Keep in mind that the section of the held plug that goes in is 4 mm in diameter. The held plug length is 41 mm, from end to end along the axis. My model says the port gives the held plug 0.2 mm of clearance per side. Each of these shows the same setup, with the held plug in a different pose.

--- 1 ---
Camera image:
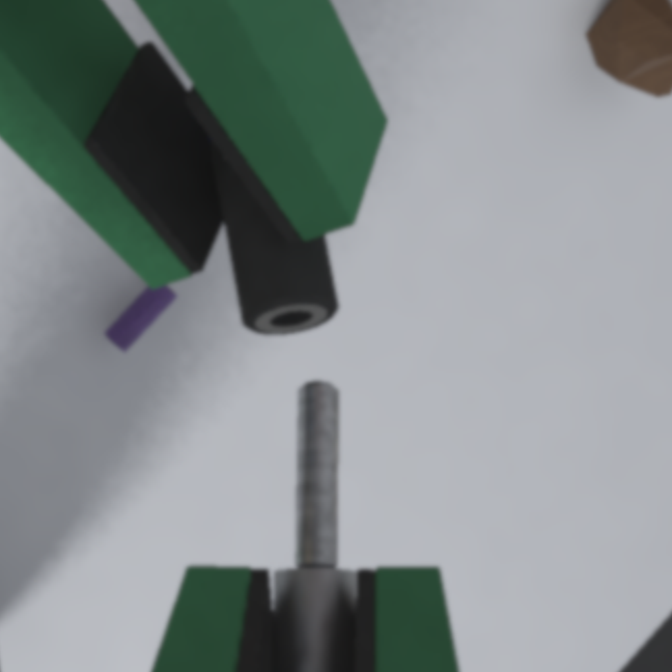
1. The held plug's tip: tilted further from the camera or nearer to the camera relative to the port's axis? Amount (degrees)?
Further, 1 degree

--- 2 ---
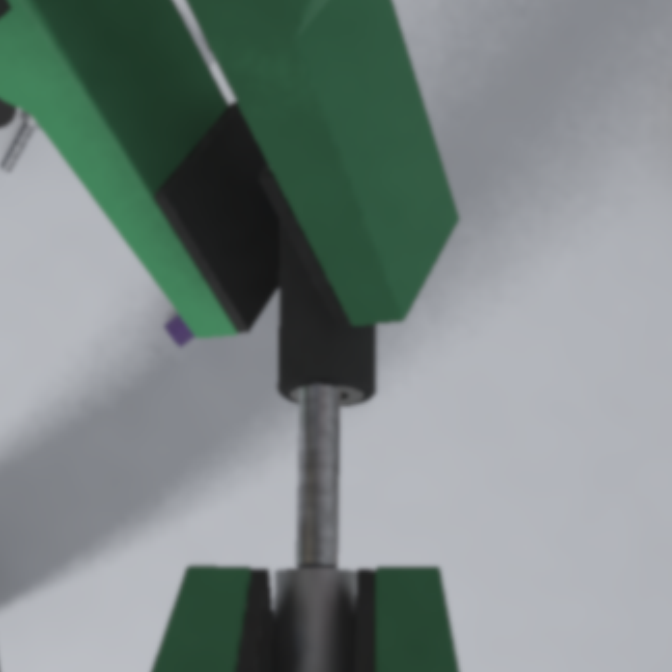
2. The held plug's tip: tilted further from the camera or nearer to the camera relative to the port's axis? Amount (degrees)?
0 degrees

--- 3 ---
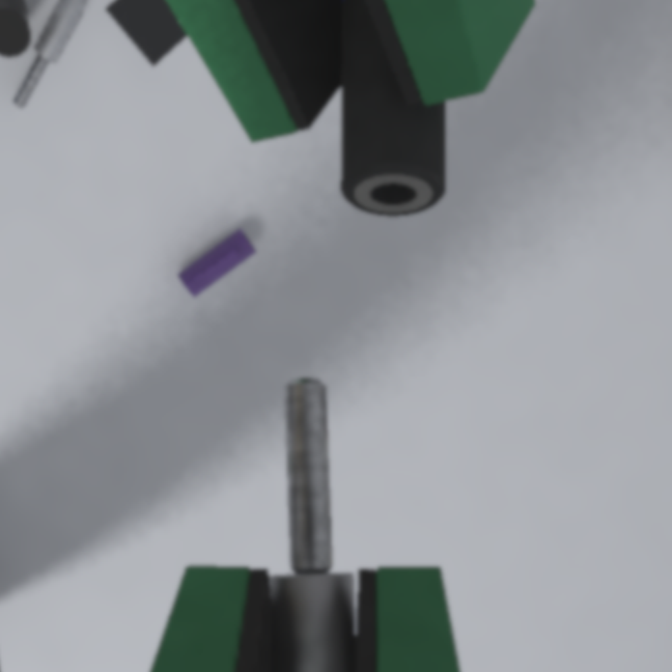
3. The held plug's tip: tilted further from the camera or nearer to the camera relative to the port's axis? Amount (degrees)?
Nearer, 7 degrees

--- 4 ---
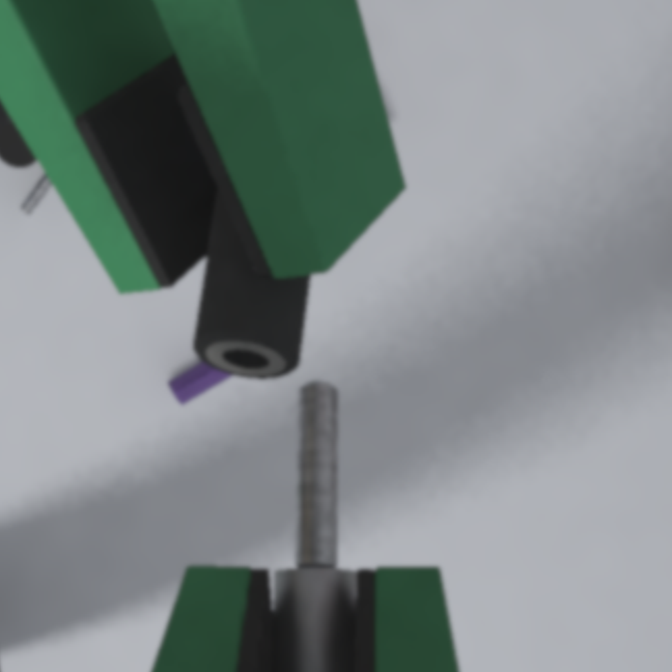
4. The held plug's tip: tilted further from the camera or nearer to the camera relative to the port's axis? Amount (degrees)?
Nearer, 6 degrees

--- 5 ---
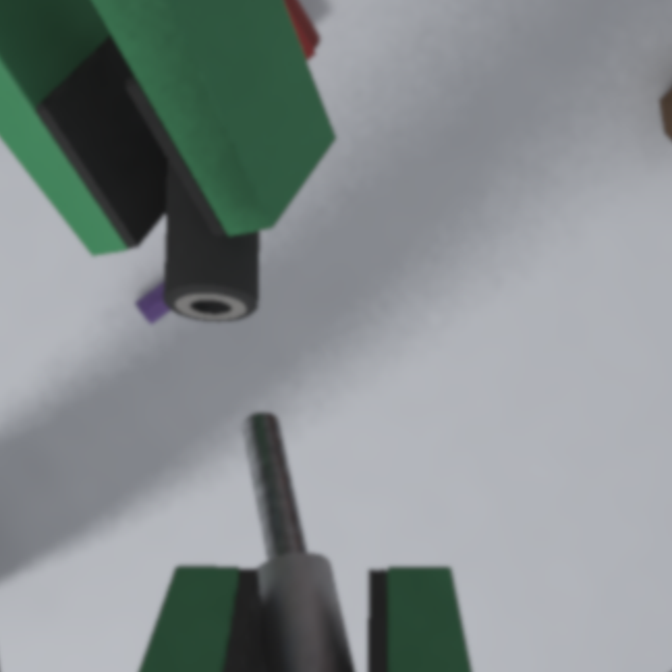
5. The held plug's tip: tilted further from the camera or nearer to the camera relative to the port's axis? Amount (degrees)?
Further, 22 degrees
